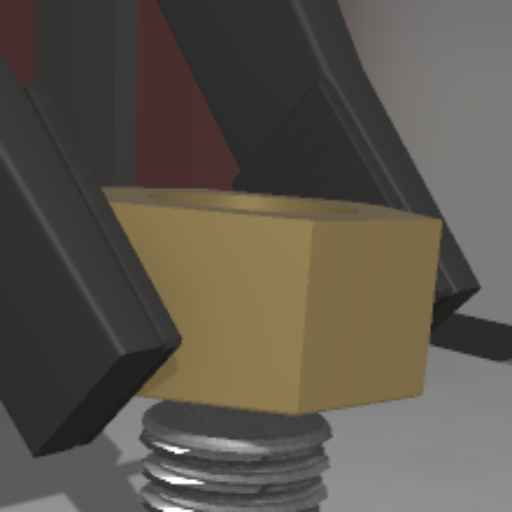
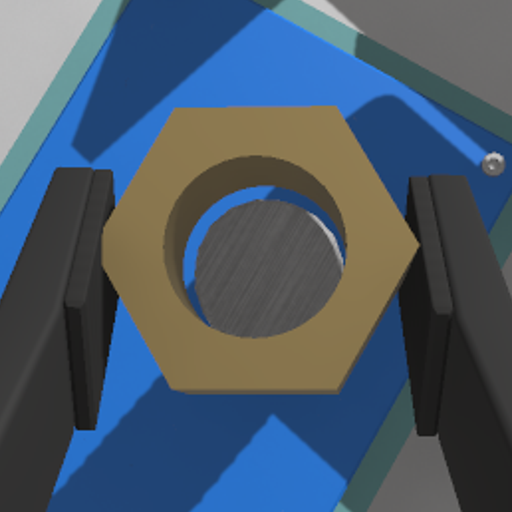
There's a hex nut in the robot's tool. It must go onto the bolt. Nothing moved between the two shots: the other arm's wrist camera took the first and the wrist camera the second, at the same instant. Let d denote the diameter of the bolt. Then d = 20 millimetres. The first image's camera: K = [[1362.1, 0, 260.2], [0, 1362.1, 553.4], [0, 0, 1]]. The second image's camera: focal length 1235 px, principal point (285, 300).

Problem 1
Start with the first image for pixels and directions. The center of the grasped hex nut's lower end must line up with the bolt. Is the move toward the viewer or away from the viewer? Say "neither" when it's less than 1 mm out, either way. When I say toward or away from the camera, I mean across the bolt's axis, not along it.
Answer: neither
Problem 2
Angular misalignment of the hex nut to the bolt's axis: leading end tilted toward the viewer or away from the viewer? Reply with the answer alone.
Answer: toward
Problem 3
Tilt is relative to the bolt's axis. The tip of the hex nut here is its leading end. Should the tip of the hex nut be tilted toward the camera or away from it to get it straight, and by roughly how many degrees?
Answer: Away from the camera, 2°
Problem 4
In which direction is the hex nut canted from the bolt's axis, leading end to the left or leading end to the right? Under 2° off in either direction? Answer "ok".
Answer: ok
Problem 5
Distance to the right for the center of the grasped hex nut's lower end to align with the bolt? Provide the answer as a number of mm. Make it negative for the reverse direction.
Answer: -0.2
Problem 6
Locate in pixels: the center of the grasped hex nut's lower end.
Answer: (241, 375)
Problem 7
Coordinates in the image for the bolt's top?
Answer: (236, 415)
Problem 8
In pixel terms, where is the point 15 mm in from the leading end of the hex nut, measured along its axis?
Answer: (251, 223)
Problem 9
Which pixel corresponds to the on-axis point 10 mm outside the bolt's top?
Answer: (242, 318)
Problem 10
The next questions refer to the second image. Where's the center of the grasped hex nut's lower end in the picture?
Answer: (264, 267)
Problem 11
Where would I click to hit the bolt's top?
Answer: (268, 272)
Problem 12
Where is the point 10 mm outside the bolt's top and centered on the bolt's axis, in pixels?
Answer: (266, 259)
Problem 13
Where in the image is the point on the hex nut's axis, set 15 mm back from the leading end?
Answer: (255, 248)
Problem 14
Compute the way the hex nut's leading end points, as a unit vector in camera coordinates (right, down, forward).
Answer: [0.05, 0.11, 0.99]
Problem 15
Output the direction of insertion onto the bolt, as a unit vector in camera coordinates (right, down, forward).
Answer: [0.01, 0.13, 0.99]
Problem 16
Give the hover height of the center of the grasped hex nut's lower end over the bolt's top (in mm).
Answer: 4.1 mm
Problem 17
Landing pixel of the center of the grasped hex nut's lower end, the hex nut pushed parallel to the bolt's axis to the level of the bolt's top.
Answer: (265, 272)
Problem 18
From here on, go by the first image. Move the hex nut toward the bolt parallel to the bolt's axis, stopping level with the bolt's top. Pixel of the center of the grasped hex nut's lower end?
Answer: (239, 415)
